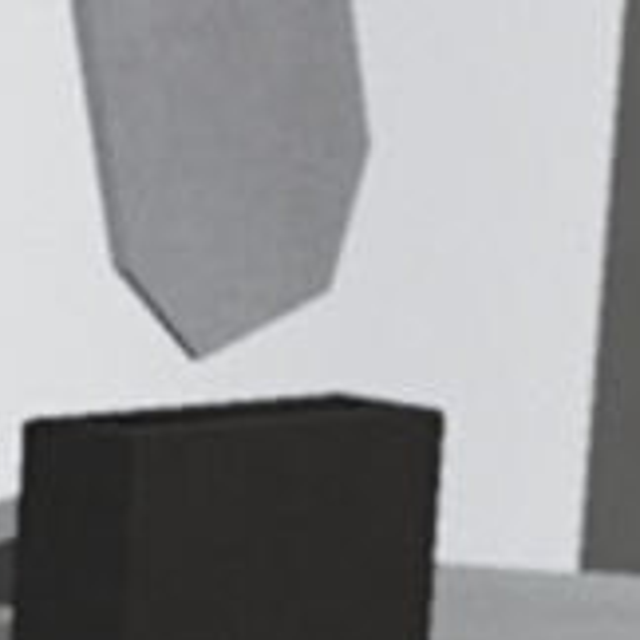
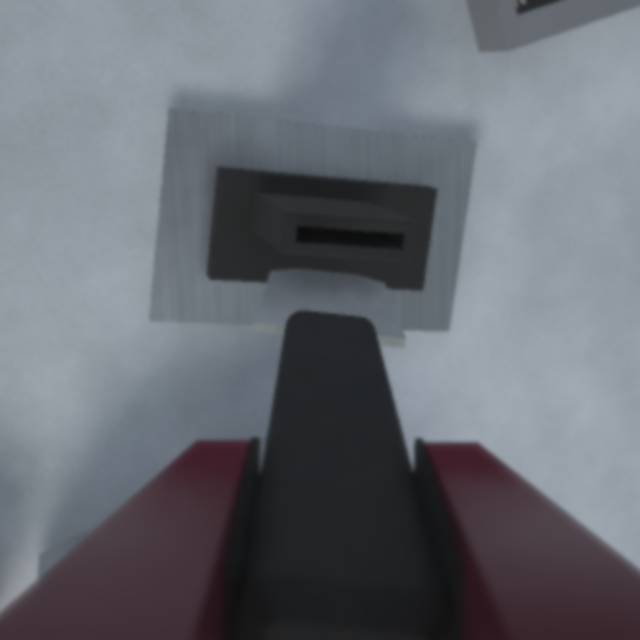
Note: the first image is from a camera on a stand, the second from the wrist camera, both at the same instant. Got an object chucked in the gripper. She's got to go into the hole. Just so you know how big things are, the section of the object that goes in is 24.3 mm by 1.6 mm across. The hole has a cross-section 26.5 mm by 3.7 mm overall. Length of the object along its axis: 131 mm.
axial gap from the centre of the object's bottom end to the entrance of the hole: 6.7 mm
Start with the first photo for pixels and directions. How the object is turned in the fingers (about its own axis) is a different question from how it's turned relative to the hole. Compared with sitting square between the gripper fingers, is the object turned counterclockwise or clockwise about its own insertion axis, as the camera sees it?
Clockwise
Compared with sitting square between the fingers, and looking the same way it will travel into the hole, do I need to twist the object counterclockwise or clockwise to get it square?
counterclockwise
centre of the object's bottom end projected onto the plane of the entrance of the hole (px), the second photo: (318, 266)
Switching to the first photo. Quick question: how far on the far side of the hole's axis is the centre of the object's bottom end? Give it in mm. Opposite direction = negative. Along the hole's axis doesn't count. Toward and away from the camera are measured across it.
-10.3
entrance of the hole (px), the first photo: (240, 411)
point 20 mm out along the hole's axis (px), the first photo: (259, 103)
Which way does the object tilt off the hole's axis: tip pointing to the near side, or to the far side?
far side
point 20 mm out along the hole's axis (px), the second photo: (382, 255)
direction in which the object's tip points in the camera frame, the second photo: [0.01, -0.14, 0.99]
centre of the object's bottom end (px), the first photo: (261, 326)
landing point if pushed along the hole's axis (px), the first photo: (255, 432)
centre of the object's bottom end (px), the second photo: (326, 273)
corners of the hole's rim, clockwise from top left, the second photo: (298, 226), (405, 233), (402, 249), (296, 242)
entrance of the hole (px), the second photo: (351, 237)
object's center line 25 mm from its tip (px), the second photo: (327, 297)
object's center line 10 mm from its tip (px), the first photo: (239, 174)
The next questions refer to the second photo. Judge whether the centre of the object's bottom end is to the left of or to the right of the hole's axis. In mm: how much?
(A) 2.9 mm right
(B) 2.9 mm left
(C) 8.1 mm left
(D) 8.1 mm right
C
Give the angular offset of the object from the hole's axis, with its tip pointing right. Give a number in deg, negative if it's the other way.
17
